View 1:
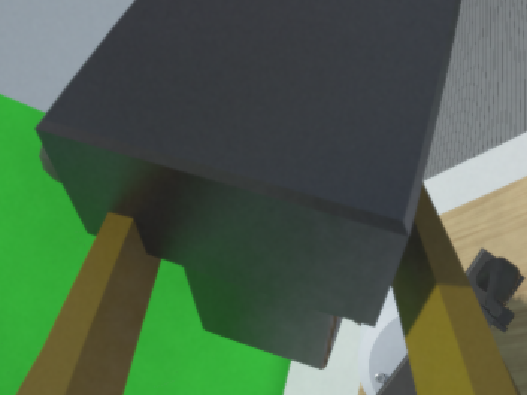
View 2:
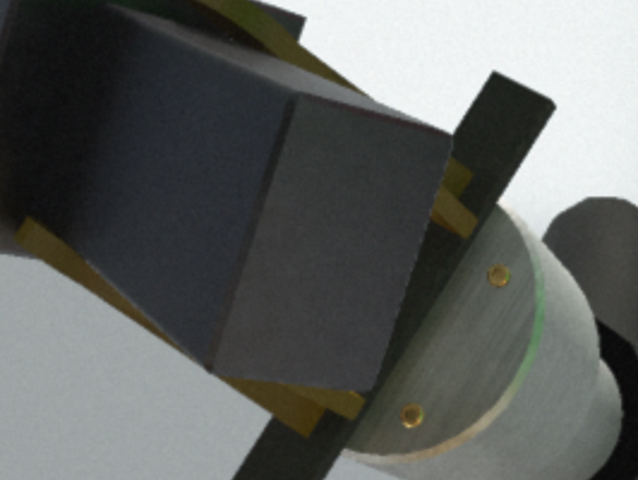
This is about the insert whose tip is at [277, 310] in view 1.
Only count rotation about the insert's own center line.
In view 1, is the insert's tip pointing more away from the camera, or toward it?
Away
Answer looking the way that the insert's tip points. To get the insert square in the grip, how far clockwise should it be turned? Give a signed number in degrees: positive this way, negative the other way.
-19
